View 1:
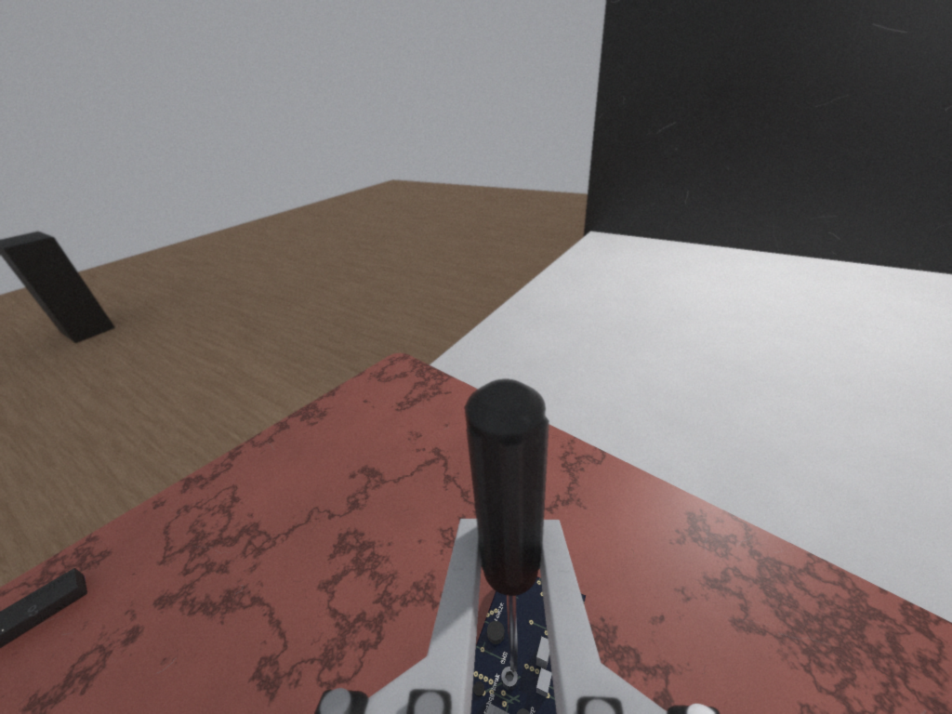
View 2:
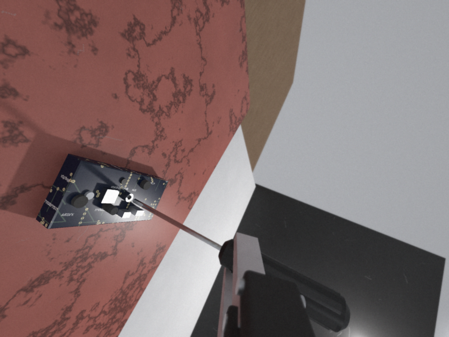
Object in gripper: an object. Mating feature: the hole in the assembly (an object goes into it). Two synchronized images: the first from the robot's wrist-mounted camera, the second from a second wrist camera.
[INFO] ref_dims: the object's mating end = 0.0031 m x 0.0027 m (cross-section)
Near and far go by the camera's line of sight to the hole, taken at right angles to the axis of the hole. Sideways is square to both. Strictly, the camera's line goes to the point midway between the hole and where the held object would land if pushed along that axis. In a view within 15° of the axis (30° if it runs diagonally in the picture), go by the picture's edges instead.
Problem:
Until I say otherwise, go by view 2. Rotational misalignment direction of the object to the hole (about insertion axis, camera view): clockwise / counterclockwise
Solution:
counterclockwise
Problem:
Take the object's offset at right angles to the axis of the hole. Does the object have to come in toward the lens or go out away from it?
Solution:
in
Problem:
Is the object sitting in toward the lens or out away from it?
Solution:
out
